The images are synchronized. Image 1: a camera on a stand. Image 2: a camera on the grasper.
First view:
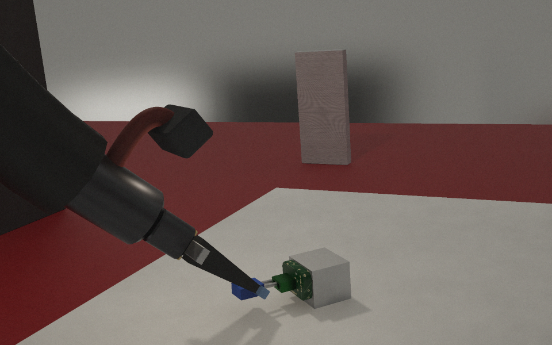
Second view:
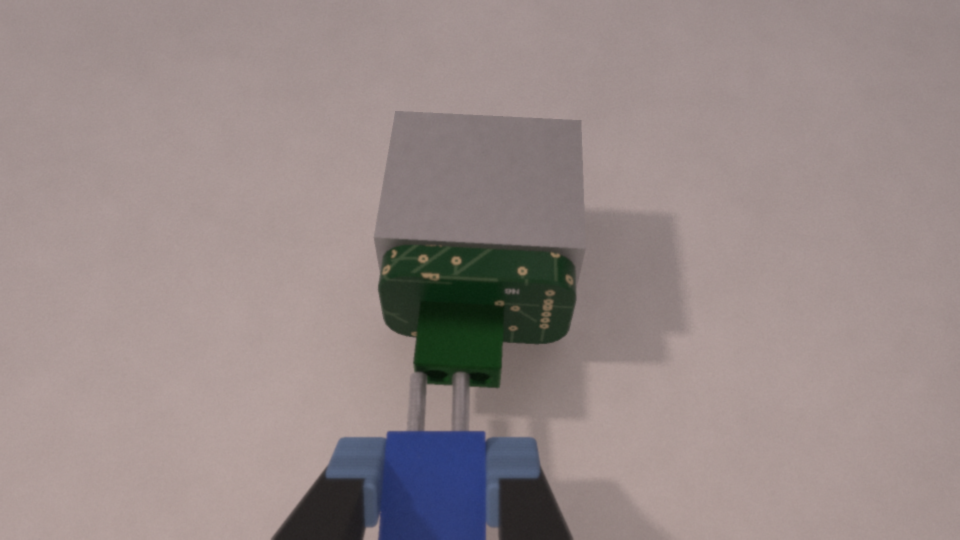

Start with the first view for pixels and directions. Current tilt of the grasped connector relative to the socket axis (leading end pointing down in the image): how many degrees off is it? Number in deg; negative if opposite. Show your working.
Leading end at (273,282)
30 mm back along its center line: (240,290)
If it were straight, that would be at (239,291)
The difference has a component of 0.6 px up in the image
At about 1.28 px/mm, that's 0.6 / 1.28 = 0.5 mm
Its rear end leans asin(0.5 / 30) = 1° that way, so its leading end points down in the image
=> 1

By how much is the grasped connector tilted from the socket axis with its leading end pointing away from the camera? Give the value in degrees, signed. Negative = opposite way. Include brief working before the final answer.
If it were straight, the grasped connector would be seen about 68° from end-on
It's seen about 65° from end-on
Its rear end leans 68 - 65 = 3° towards the camera, so its leading end points away from the camera
=> 3

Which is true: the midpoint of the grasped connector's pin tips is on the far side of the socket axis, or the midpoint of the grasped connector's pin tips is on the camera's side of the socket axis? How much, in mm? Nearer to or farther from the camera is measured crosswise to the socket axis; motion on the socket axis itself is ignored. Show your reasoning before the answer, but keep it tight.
The first view: leading end at (273,282), socket at (276,284)
The second view: leading end at (439,376), socket at (457,377)
Let g be the gap along the axis, d the offset away from the first view's camera, and s the offset downward in the first view
s ≈ -2.3 mm
In the first view it looks 1.4 mm out along the axis: 0.93 g + 0.37 d = 1.4
In the second view it looks -3.3 mm across the axis (right is positive): -0.88 d + 0.47 s = -3.3
Solving: g = 0.5 mm, d = 2.5 mm
=> Far side, 2.5 mm
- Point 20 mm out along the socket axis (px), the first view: (253,290)
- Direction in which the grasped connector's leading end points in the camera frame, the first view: [0.88, -0.14, 0.46]
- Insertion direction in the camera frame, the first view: [0.90, -0.17, 0.41]
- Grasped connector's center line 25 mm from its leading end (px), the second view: (435,508)
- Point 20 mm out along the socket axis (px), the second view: (449,481)
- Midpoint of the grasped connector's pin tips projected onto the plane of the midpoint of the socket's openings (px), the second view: (440,374)
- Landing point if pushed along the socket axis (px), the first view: (274,282)

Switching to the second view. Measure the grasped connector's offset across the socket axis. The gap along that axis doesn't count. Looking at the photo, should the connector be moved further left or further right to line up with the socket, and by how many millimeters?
Further right, 3.3 mm

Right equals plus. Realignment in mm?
3.3 mm

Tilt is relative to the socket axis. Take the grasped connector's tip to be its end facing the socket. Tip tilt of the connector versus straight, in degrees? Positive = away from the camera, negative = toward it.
+3°

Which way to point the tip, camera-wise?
Toward the camera.

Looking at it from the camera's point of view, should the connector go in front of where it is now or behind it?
behind
